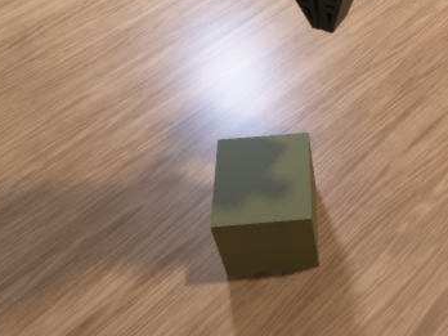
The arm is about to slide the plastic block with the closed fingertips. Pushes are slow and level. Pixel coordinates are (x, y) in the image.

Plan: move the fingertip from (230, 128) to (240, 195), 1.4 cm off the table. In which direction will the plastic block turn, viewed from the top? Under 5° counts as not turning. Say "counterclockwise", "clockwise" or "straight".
counterclockwise
